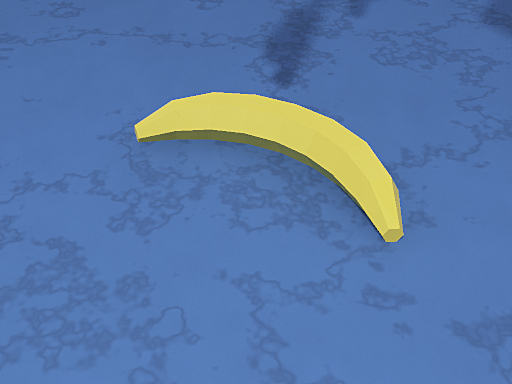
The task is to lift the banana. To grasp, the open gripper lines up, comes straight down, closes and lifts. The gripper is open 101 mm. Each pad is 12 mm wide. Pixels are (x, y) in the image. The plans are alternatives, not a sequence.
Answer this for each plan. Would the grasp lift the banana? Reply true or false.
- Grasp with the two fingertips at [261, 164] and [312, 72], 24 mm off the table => false
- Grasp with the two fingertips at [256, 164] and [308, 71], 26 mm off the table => false
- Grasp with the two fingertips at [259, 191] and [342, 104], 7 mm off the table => true
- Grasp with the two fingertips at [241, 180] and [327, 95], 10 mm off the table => true
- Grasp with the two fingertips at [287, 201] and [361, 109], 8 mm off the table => true
